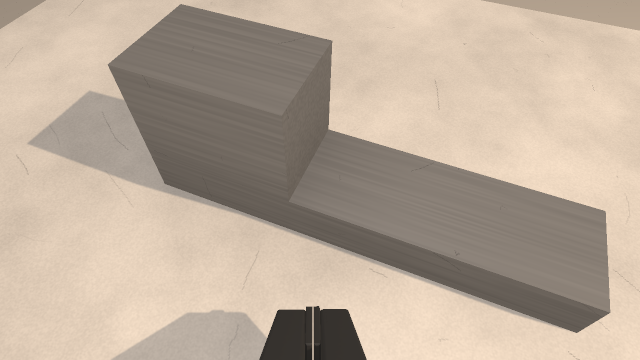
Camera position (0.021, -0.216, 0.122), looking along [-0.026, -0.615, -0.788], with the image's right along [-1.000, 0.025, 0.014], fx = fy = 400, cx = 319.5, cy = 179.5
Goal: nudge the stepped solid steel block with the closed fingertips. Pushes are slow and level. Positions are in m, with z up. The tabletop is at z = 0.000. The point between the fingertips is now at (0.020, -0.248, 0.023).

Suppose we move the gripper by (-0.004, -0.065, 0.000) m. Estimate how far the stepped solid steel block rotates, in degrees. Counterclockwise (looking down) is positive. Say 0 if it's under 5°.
0

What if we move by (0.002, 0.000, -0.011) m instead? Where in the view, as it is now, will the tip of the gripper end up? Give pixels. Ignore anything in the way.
(305, 340)

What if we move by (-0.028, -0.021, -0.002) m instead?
(410, 251)

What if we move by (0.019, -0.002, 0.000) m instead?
(237, 319)

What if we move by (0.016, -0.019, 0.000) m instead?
(254, 255)
